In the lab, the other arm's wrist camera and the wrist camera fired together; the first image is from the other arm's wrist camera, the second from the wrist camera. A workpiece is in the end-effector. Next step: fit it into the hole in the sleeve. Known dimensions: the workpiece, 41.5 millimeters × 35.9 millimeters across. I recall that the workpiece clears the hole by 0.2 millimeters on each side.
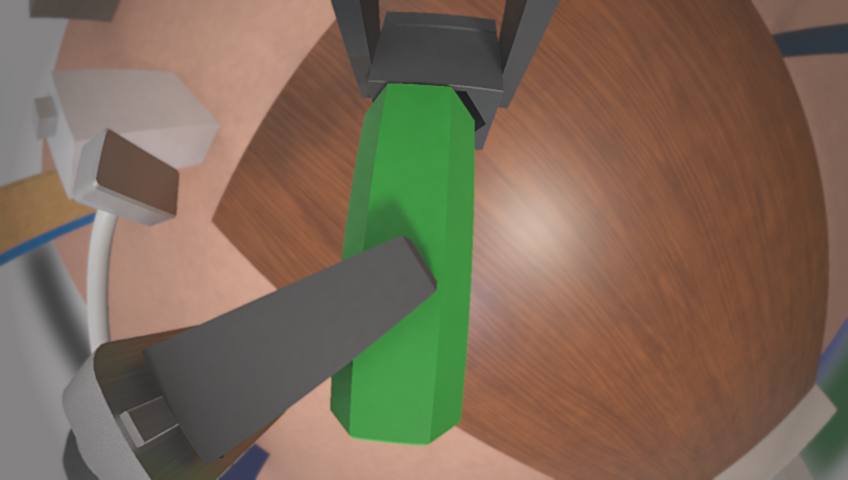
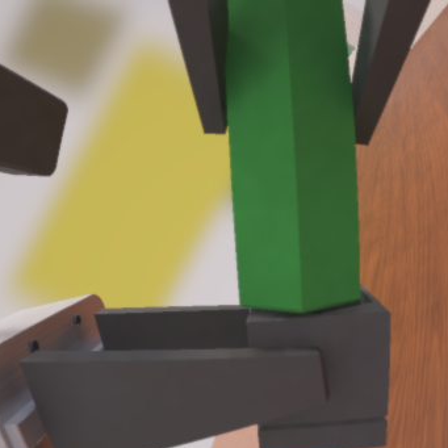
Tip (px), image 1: (419, 113)
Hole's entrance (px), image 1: (433, 119)
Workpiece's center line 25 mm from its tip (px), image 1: (414, 172)
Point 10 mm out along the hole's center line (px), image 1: (431, 139)
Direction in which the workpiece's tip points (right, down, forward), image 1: [0.07, -0.97, 0.23]
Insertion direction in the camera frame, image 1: [0.08, -0.97, 0.24]
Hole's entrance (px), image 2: (313, 298)
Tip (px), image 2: (298, 297)
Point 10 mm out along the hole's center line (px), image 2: (311, 268)
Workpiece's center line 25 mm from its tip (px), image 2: (295, 219)
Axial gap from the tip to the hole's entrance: 2 mm
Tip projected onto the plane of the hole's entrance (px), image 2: (299, 302)
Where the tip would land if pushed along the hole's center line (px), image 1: (419, 110)
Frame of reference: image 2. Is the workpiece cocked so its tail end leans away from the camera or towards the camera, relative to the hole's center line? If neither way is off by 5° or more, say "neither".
neither
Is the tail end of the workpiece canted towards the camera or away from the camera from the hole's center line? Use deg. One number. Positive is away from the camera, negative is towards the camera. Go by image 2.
0
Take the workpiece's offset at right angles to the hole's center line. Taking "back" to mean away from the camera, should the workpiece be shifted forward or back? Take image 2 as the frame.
back
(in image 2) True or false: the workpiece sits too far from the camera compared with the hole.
False
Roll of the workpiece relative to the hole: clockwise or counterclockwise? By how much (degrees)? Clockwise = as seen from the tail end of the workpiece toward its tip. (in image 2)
0°
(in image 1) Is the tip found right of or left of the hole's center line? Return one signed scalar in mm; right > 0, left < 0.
-5
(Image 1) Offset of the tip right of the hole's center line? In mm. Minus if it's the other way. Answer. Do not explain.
-5
